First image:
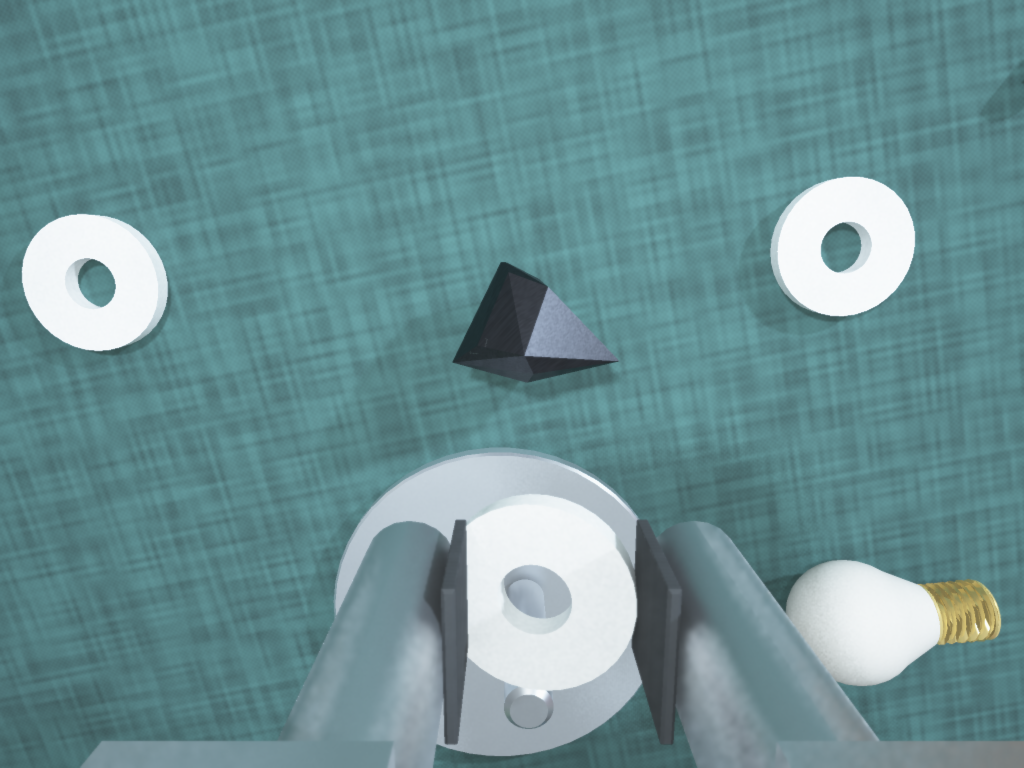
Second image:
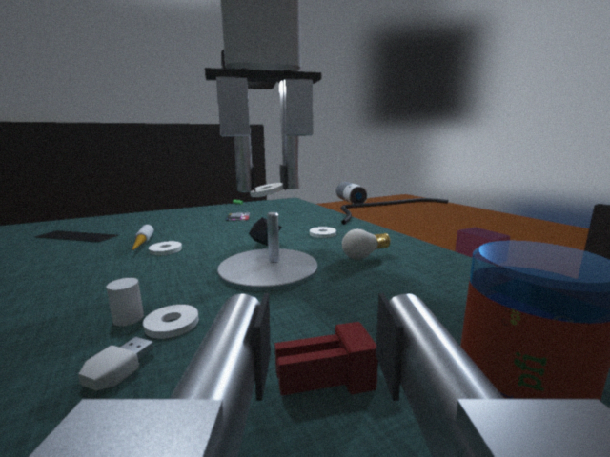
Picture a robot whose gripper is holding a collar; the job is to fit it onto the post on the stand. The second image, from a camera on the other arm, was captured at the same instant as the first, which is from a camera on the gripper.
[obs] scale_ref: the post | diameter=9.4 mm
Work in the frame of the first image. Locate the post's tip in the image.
(528, 711)
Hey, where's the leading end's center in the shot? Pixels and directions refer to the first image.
(539, 585)
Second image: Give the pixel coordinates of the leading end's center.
(267, 192)
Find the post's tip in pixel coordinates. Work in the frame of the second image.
(272, 213)
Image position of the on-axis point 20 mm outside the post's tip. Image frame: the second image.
(271, 189)
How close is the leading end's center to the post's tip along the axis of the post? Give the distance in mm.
13 mm
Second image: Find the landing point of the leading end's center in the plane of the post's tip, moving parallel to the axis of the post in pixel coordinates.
(267, 205)
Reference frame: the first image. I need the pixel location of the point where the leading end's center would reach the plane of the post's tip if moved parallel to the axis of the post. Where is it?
(536, 549)
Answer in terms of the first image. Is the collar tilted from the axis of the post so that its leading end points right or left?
Right
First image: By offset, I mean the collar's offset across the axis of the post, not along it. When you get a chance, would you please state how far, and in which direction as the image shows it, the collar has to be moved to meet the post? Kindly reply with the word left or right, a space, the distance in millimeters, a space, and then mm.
left 3 mm
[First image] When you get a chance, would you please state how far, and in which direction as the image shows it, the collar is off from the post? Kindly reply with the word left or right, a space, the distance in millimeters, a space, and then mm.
right 3 mm
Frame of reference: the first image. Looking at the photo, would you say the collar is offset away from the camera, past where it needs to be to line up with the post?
No
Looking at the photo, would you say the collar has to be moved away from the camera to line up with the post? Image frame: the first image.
Yes
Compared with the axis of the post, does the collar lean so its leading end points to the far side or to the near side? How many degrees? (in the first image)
1.0° to the far side
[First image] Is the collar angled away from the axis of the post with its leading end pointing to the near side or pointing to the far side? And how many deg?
1.0° to the far side
